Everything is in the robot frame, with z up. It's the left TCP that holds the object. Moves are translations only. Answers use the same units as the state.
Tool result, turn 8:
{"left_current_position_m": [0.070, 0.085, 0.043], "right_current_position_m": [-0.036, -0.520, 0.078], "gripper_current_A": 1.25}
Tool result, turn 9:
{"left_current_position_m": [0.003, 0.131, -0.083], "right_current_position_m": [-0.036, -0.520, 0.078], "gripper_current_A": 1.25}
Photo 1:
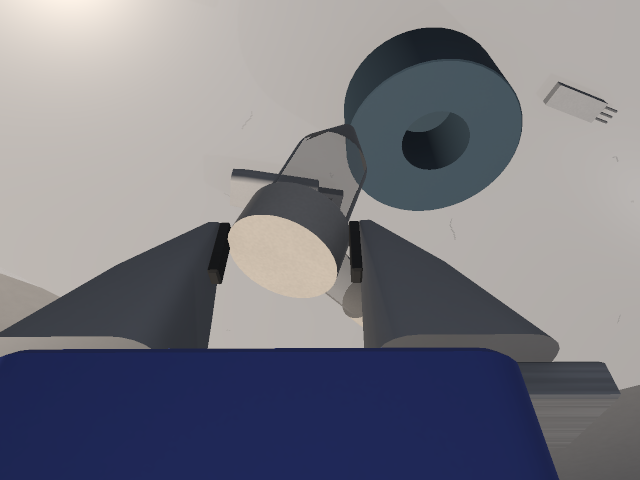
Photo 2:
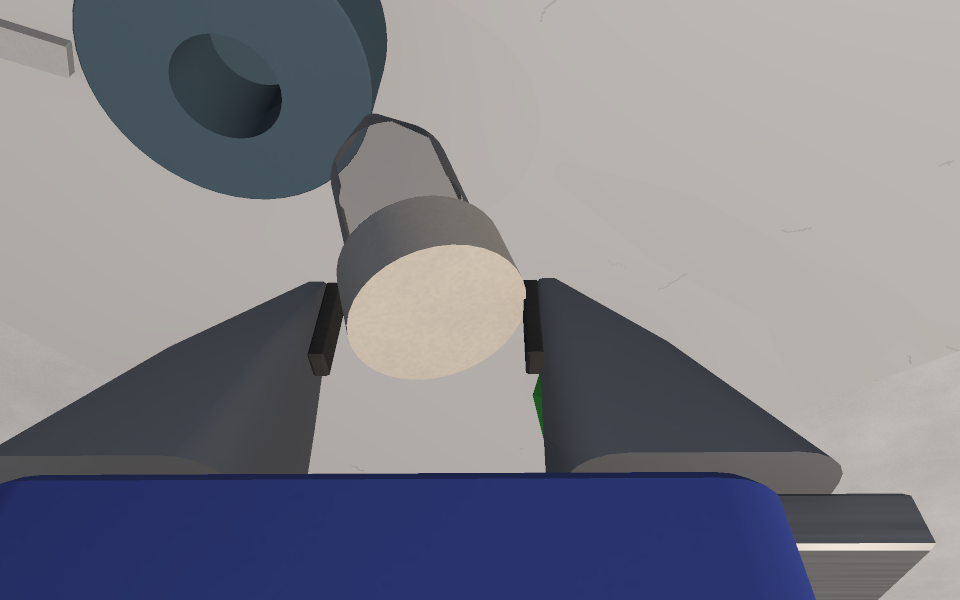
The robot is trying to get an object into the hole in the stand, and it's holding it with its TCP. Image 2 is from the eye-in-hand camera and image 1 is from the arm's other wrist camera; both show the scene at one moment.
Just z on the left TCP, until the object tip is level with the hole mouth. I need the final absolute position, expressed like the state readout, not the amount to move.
[0.003, 0.131, -0.087]

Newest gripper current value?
1.25 A

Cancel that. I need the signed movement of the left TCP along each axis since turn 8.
[-0.067, 0.046, -0.126]
